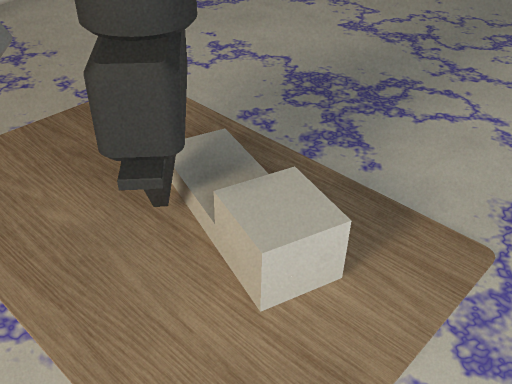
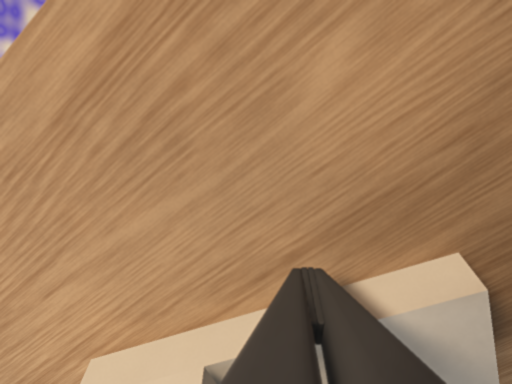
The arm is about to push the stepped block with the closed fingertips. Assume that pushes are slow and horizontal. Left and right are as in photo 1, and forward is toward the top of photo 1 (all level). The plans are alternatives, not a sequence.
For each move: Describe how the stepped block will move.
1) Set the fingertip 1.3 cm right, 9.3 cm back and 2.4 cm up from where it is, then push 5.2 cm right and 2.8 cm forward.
It slides, and turns counterclockwise by about 10° (seen from above).
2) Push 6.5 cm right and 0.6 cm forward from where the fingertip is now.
It slides, and turns clockwise by about 40° (seen from above).
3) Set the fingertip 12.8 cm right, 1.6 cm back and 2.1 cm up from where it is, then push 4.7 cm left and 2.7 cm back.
It slides, and turns clockwise by about 15° (seen from above).
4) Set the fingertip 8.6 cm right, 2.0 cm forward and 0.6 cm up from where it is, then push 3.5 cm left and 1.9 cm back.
It slides, and turns counterclockwise by about 20° (seen from above).
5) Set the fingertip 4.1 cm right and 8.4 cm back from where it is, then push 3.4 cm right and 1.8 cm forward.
It slides, and turns counterclockwise by about 20° (seen from above).
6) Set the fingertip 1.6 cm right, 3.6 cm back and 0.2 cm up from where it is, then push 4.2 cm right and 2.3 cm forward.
It slides along with almost no turn.
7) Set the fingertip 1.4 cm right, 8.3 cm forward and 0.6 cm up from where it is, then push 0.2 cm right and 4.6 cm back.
It slides, and turns counterclockwise by about 10° (seen from above).
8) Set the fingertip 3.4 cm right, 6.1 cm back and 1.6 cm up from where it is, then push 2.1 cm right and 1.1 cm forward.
It slides, and turns counterclockwise by about 10° (seen from above).
